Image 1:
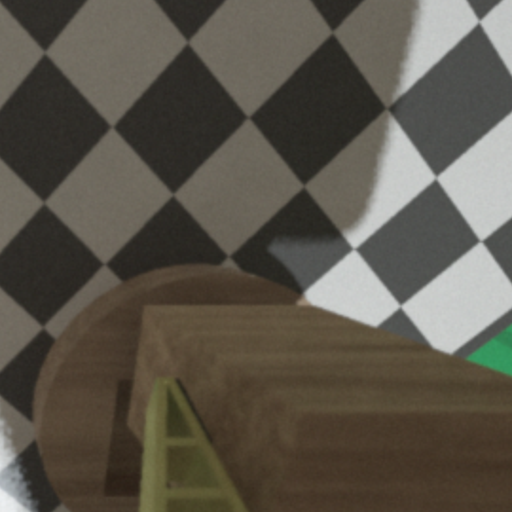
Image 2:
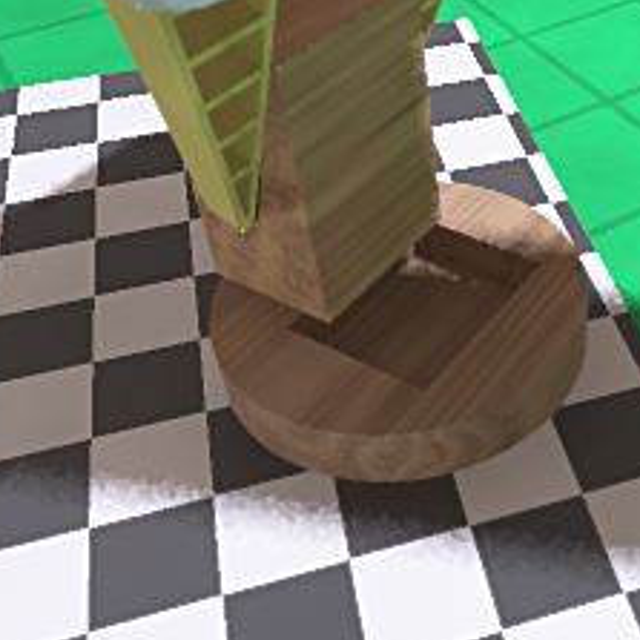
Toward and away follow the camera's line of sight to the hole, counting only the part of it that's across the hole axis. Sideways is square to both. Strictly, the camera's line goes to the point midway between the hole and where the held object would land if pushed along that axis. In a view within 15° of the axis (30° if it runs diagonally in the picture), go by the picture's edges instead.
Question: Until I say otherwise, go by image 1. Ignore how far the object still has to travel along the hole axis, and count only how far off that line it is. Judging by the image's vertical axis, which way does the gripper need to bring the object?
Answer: Down
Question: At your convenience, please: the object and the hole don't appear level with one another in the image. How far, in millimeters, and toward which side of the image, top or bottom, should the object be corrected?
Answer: Toward the bottom, 18.3 mm
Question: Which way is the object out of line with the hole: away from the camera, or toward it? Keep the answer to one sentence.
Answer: It is out of line toward the camera.
